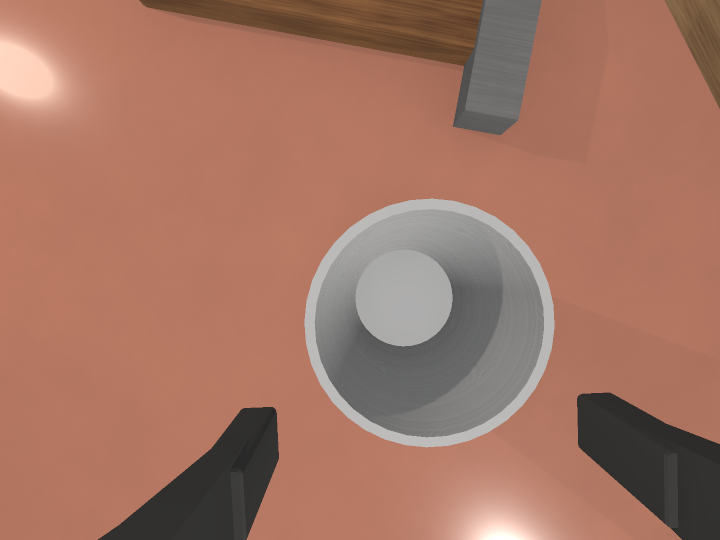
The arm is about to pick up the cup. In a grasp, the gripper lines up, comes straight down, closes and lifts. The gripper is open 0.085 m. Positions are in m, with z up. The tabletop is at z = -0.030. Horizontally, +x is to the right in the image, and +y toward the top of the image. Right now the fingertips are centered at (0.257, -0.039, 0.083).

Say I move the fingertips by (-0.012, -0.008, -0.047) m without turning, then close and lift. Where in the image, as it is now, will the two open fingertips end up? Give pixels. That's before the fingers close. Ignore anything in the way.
(271, 403) and (485, 393)

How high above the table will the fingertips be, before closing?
0.066 m

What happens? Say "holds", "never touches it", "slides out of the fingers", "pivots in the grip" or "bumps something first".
bumps something first

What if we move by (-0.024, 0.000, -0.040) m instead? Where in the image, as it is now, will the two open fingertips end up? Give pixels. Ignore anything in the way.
(235, 389) and (459, 379)

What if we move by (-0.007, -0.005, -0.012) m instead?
(262, 433) and (532, 422)
